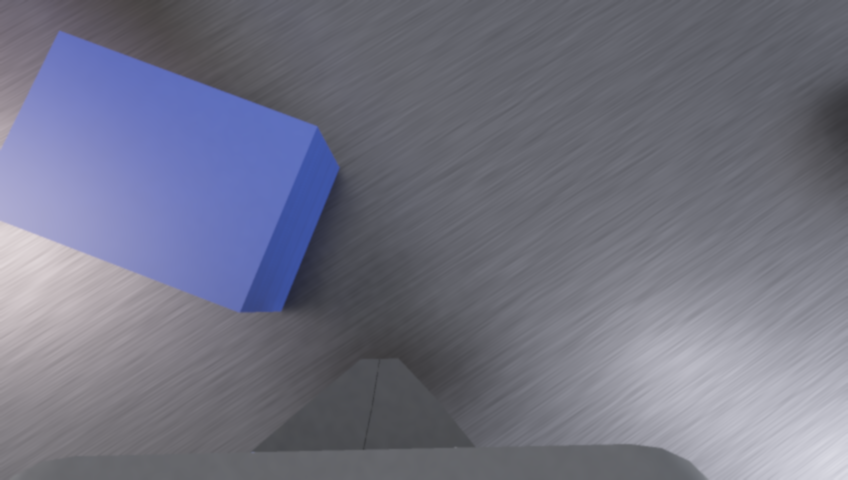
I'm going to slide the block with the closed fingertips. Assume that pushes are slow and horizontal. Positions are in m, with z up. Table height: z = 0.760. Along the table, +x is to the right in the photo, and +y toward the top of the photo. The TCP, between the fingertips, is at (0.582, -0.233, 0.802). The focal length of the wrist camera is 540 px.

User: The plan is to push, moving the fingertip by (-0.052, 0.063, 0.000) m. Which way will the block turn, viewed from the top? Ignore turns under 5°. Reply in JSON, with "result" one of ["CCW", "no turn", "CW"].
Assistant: {"result": "CCW"}
